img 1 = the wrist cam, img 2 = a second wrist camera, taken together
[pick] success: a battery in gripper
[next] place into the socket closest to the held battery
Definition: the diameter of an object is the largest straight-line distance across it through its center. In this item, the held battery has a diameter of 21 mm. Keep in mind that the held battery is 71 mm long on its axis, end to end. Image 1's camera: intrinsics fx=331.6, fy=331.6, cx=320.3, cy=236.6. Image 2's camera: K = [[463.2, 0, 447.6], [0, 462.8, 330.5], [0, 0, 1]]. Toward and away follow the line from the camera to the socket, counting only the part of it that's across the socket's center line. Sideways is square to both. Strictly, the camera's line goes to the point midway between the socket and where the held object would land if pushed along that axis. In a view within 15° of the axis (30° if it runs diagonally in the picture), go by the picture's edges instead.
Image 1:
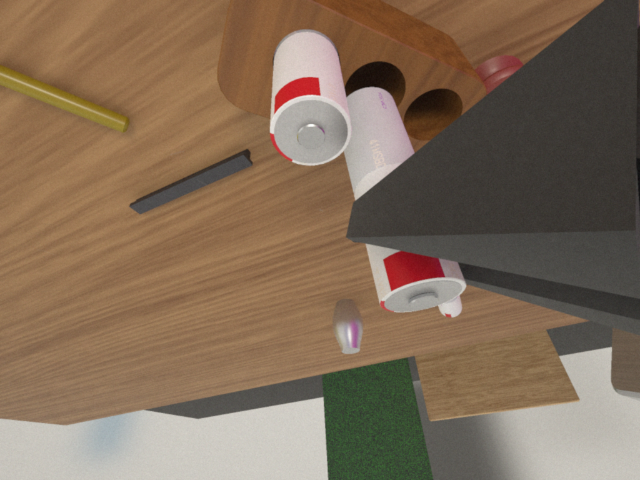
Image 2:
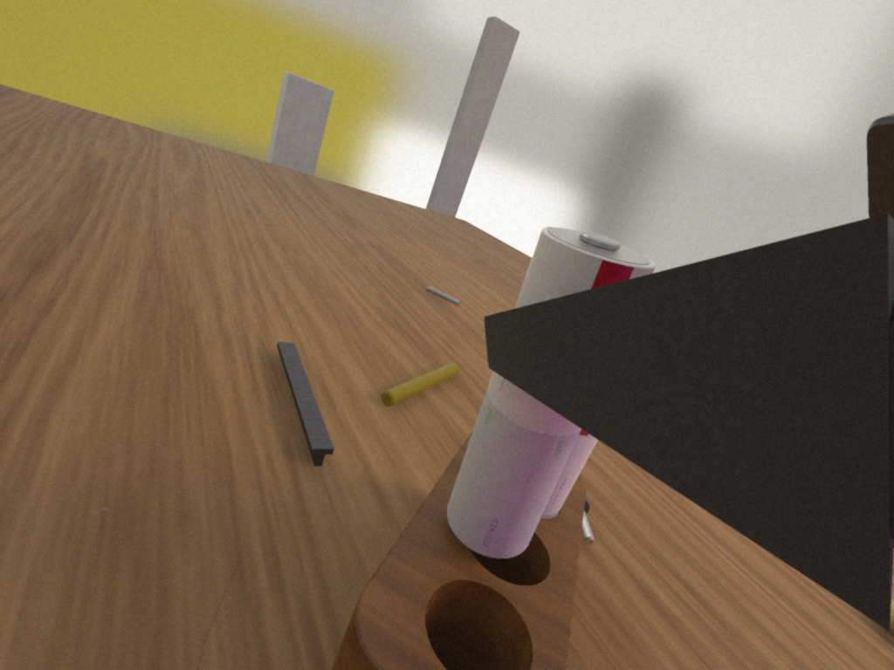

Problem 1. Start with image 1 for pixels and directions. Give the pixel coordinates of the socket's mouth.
(374, 93)
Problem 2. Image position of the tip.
(365, 113)
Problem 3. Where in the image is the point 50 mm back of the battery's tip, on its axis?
(401, 230)
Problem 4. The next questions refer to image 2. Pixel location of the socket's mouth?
(507, 545)
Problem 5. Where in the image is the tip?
(488, 521)
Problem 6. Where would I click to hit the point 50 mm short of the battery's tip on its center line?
(560, 341)
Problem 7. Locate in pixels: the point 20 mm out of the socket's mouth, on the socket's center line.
(541, 480)
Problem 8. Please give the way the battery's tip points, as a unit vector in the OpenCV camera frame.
[-0.25, 0.88, 0.41]
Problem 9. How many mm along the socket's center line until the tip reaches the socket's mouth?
3.0 mm
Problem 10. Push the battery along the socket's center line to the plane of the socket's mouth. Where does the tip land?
(484, 530)
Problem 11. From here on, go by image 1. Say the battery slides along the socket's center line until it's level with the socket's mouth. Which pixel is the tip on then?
(364, 108)
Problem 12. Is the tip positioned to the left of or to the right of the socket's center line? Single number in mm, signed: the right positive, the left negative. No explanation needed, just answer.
-4.7
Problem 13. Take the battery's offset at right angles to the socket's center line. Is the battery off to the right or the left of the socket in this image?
The left
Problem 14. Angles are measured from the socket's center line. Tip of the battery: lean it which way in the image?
Right
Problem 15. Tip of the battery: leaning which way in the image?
Left
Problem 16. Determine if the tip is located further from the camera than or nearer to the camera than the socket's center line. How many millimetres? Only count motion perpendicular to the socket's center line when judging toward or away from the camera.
further, 4.5 mm
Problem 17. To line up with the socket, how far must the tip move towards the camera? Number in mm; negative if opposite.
4.5
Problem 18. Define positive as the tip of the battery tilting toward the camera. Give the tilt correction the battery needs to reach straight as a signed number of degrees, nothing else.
-6.3
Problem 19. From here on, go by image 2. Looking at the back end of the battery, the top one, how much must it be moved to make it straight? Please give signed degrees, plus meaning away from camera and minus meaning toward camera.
+6.0°
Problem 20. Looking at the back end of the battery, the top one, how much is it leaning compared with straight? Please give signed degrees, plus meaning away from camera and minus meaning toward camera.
-6.0°
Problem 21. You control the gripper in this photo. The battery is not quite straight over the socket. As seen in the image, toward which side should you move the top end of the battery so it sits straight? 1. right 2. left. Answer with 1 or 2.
1
